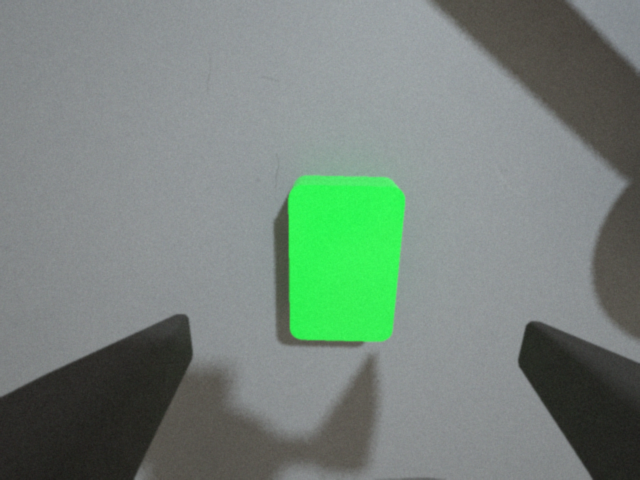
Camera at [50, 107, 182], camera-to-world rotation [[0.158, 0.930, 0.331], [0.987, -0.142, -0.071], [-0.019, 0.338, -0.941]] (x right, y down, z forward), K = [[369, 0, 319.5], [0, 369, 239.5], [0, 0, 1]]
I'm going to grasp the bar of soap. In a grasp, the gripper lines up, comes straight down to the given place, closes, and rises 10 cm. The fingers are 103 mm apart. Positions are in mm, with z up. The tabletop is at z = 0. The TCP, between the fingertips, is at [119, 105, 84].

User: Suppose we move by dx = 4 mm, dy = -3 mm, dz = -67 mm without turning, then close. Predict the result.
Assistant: It's held firmly, and lifts cleanly.

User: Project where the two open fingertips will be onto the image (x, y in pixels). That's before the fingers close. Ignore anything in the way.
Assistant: [235, 264] and [446, 268]

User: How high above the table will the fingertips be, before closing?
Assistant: 17 mm

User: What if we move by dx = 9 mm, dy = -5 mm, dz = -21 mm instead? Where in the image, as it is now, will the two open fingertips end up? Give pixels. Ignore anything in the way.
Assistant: [205, 326] and [480, 331]

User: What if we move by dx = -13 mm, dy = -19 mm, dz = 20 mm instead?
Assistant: [75, 348] and [483, 357]

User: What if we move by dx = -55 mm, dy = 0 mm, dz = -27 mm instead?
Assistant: [173, 149] and [485, 153]
